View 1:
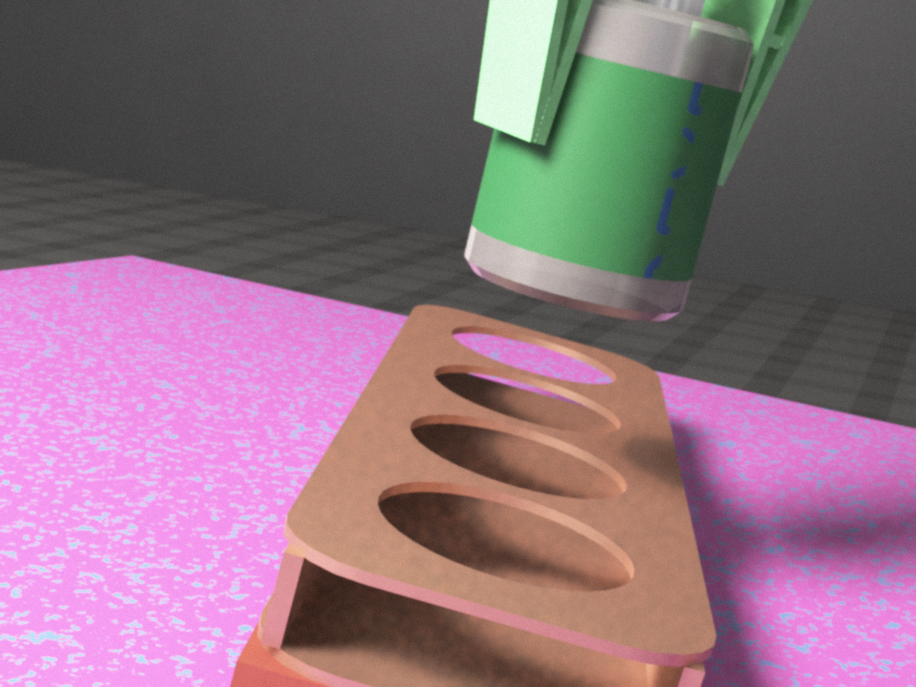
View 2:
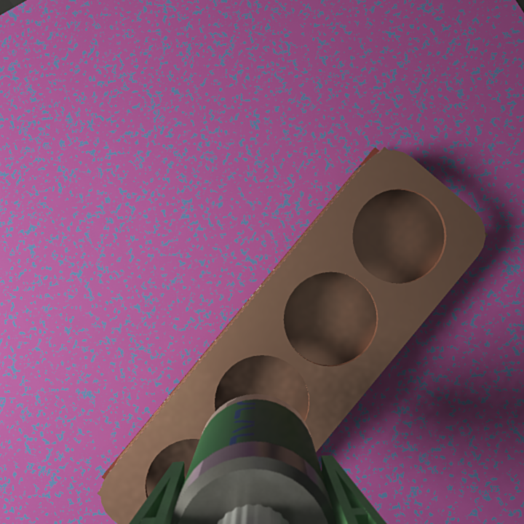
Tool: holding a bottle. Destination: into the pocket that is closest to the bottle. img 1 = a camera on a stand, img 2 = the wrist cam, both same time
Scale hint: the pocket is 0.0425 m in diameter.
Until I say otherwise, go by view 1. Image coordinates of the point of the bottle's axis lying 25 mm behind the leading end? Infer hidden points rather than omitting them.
[605, 157]
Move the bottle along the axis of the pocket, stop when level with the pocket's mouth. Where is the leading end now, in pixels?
[521, 463]
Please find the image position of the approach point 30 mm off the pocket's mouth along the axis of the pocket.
[561, 305]
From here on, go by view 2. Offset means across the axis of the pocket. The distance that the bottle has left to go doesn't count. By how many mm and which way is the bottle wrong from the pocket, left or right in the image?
3 mm left
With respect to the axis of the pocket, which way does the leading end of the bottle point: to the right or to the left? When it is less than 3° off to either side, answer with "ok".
ok
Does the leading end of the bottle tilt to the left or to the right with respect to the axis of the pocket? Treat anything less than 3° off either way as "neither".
neither
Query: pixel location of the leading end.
[256, 448]
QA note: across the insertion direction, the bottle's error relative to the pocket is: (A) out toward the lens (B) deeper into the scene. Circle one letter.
B
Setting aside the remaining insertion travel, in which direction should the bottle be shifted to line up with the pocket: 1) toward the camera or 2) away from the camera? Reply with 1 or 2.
1
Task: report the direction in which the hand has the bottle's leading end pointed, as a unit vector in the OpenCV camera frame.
[0.00, 0.01, 1.00]
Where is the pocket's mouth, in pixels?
[262, 402]
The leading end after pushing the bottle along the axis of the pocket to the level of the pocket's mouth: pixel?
[255, 412]
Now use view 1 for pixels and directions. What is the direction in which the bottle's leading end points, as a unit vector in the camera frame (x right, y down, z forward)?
[-0.23, 0.95, 0.20]
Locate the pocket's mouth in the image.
[518, 454]
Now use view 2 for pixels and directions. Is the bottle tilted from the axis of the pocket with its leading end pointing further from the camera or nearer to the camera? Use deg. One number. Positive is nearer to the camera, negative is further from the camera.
-1.6
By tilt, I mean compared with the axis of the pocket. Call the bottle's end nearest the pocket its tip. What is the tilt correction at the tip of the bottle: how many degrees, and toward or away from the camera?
1.6° toward the camera
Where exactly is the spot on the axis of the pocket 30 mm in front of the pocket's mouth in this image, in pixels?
[263, 431]
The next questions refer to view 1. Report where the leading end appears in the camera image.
[571, 291]
